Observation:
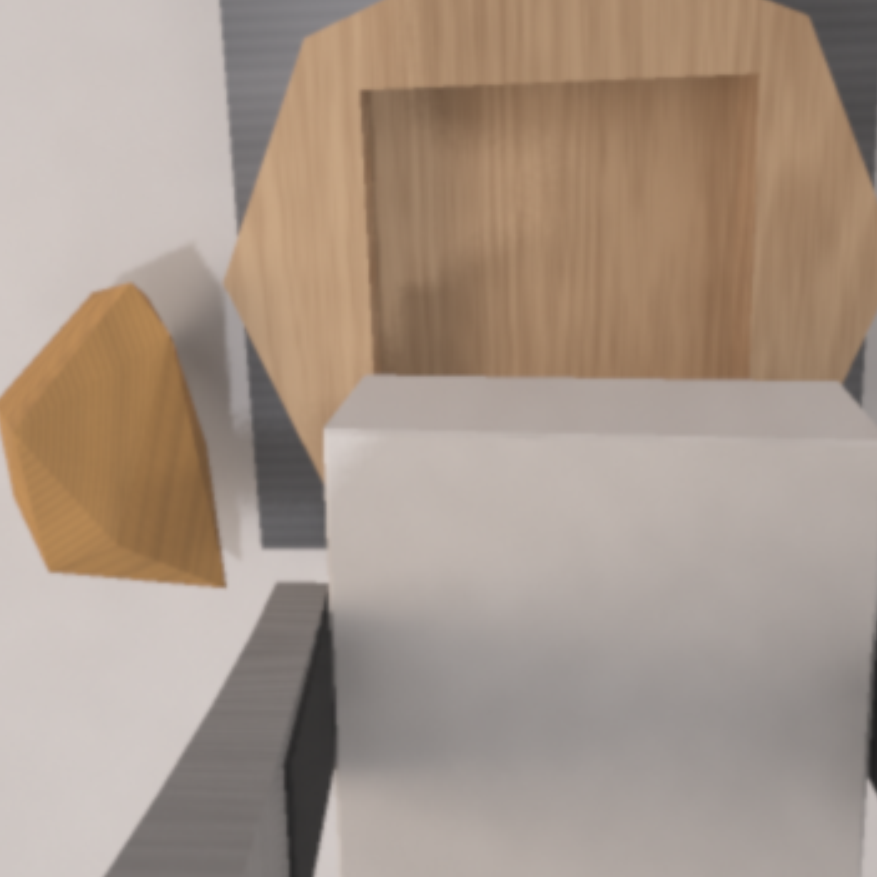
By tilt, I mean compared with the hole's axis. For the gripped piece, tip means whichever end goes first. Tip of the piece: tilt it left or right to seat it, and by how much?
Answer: Left by 4°
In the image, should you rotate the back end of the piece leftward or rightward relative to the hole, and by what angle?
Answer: Rightward, 4°
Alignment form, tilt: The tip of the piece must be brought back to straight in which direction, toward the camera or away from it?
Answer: The tip must be brought back 4° toward the camera.
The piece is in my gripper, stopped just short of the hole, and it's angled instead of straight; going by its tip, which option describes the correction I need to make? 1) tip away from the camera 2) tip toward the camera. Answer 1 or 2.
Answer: 2
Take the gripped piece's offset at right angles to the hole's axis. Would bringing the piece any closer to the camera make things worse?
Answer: No
